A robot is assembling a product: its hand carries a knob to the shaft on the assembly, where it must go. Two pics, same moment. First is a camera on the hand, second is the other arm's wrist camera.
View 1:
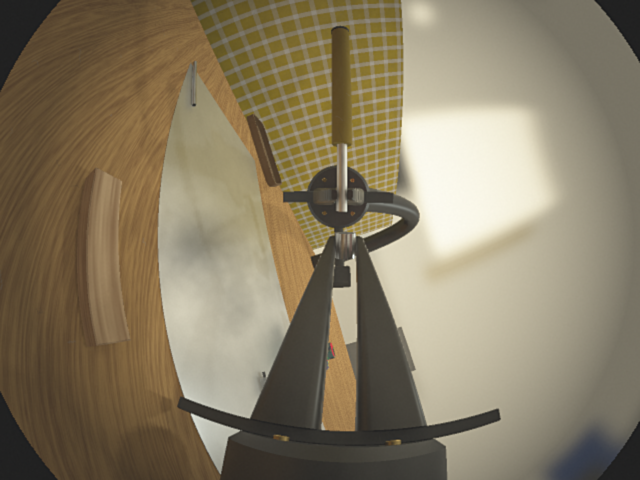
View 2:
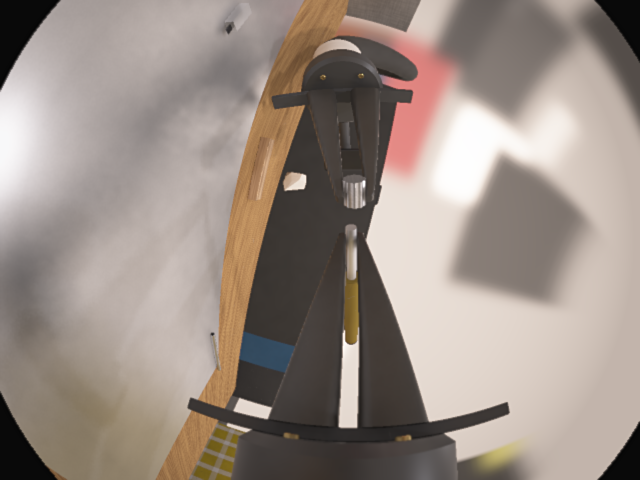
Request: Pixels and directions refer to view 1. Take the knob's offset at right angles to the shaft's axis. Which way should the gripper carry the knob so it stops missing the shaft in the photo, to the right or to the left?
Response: It should carry it to the left.
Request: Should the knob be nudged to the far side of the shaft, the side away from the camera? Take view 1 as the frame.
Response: Yes
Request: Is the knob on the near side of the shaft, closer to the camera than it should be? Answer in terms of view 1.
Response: Yes
